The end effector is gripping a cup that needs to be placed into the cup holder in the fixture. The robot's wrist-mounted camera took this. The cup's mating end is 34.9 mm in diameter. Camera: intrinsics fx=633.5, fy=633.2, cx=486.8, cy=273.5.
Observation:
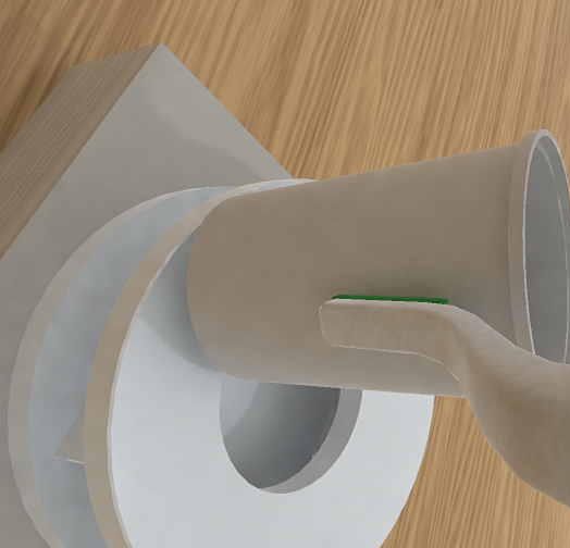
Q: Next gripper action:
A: Tilt the cup's rear end 4° toward the bottom of the picture and 10° toward the viewer, pivoting on its tip. Move the cup 20 mm toward the bottom of the picture and 19 mm away from the viewer. Then guide it straight in.
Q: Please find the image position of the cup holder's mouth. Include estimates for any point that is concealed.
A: [300, 392]
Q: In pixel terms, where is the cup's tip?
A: [255, 287]
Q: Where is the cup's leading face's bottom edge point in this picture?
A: [250, 380]
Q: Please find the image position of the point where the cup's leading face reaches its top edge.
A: [259, 198]
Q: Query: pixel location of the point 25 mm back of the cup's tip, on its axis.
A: [374, 280]
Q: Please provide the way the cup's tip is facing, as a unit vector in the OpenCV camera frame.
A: [-0.95, 0.05, 0.29]
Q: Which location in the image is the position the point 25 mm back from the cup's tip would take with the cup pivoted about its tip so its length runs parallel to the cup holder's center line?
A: [359, 288]
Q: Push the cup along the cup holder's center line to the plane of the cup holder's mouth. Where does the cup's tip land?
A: [242, 287]
